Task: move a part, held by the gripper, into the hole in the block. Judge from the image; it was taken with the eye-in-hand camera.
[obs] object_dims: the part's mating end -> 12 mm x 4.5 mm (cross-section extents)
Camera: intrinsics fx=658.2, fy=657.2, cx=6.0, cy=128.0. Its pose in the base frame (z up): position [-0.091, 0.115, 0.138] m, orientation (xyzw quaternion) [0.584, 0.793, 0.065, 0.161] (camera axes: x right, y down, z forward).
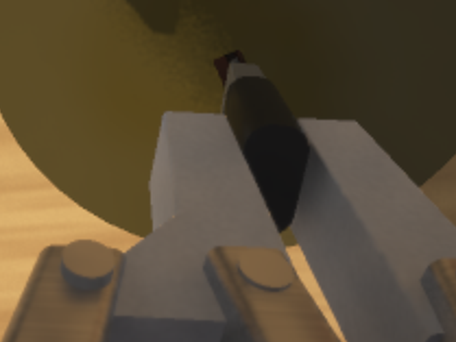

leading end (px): (237, 98)
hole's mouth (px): (239, 85)
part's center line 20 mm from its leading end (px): (253, 139)
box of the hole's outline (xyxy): [212, 48, 266, 120]
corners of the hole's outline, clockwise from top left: (212, 60), (240, 48), (266, 109), (238, 120)
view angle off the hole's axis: 16 degrees
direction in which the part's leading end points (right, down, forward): [0.21, -0.32, 0.92]
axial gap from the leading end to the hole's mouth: 1.53 cm
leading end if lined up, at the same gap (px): (253, 106)
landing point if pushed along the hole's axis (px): (224, 78)
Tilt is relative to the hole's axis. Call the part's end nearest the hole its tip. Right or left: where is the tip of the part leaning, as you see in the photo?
right
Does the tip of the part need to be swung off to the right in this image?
No.
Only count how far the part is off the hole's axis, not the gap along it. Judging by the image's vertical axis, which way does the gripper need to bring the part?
Down
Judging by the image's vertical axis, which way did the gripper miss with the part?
Up
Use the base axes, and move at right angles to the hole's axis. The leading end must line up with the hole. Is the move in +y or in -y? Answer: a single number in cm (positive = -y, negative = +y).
-0.29
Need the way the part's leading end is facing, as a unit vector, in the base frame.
[-0.04, 0.03, -1.00]
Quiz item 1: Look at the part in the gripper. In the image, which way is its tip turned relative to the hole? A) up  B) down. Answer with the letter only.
A
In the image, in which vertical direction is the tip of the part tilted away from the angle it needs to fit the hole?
Up
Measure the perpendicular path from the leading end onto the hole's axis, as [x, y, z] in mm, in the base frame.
[0.4, 2.9, 0.0]
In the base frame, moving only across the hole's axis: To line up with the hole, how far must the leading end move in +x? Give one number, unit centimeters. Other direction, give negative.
0.04
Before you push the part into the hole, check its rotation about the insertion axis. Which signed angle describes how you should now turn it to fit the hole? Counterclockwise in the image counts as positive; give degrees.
+31°
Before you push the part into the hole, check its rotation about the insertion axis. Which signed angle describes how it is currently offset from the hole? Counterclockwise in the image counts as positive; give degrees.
-31°
